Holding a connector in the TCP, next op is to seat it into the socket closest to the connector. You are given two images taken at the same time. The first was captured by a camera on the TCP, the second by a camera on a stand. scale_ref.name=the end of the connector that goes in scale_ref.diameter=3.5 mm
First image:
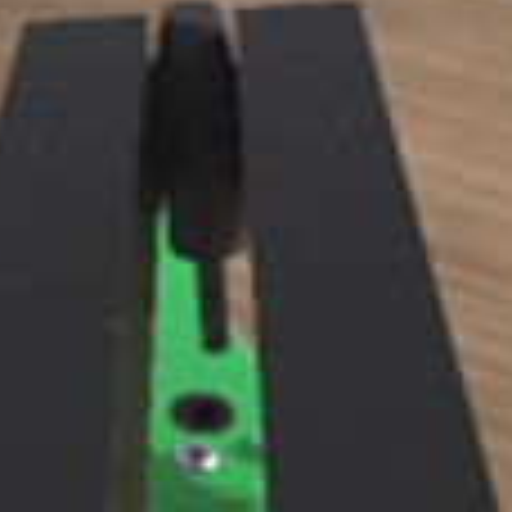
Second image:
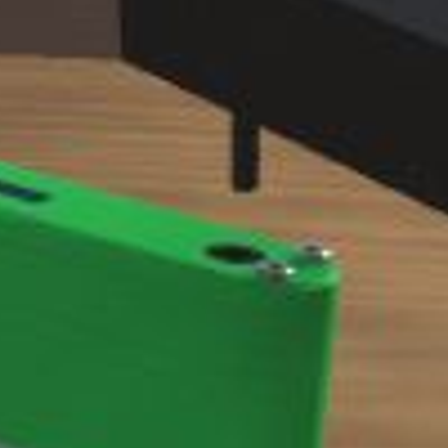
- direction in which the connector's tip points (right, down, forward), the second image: [0.03, 0.95, 0.32]
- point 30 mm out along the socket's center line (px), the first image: (219, 174)
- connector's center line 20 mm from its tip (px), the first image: (204, 191)
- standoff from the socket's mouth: 0.0081 m
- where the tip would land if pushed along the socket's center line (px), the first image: (211, 410)
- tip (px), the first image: (216, 348)
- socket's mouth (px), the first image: (202, 413)
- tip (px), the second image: (244, 189)
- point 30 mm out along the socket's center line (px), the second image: (257, 21)
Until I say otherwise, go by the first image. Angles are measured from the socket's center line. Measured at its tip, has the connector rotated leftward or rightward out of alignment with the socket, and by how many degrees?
Rightward, 8°
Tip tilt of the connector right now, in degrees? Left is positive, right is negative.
-8°
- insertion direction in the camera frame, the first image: [-0.07, 0.95, 0.29]
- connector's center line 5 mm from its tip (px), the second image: (245, 152)
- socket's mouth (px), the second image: (235, 254)
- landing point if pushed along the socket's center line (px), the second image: (238, 251)
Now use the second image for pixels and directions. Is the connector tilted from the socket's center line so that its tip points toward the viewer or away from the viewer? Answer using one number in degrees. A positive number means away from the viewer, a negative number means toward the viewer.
6
